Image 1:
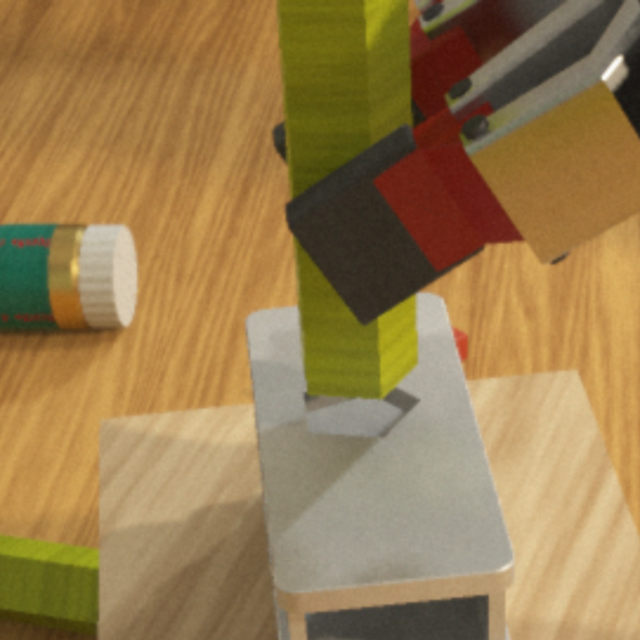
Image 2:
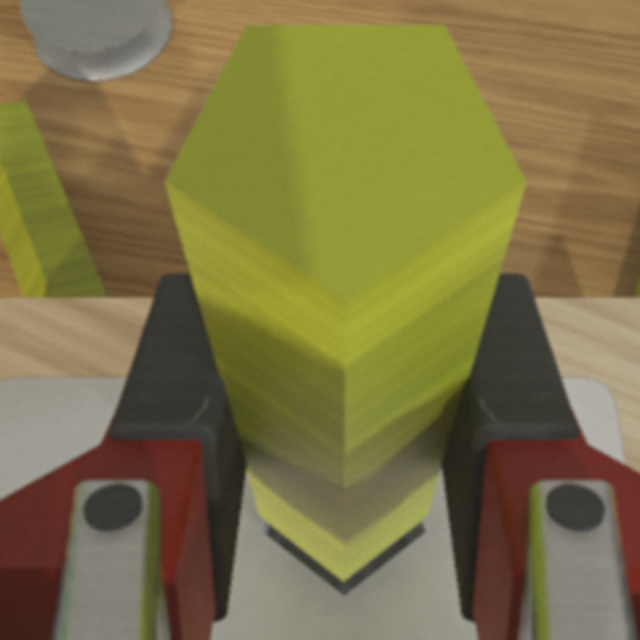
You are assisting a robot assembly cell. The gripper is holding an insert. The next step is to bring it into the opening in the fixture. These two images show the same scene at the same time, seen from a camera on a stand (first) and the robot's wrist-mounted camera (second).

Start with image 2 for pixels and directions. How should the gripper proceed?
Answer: It's lined up and straight, so slide it straight in.
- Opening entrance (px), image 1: (357, 406)
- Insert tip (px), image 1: (355, 370)
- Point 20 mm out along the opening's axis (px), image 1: (352, 319)
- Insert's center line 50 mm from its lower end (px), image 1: (343, 132)
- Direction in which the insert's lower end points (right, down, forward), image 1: [0.08, 0.76, 0.64]
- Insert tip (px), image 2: (343, 488)
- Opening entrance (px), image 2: (344, 504)
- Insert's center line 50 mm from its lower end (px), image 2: (344, 348)
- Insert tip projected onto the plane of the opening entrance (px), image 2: (343, 504)
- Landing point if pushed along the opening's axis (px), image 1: (357, 407)
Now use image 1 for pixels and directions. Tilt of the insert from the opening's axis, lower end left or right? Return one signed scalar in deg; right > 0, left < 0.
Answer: 0
